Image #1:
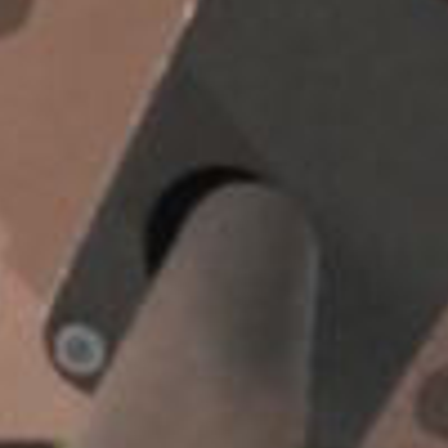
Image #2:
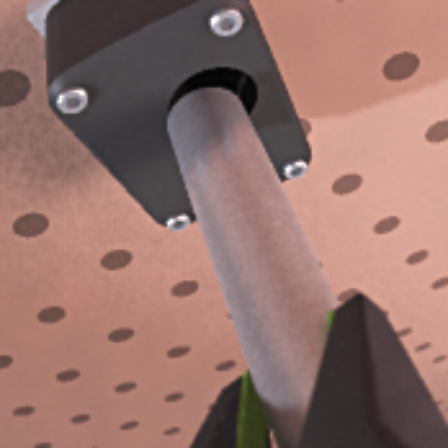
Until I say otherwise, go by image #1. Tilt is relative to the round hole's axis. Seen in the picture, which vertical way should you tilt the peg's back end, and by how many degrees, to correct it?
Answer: Up, 4°
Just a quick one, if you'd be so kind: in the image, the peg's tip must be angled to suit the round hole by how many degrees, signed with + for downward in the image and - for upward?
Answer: +4°
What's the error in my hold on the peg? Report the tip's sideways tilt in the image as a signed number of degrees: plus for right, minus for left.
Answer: 6°
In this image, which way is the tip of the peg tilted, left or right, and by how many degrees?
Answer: Right, 6 degrees
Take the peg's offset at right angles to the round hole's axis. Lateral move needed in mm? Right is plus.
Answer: -3 mm
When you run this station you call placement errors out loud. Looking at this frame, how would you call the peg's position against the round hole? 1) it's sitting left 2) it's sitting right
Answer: 2
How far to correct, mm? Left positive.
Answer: 3 mm
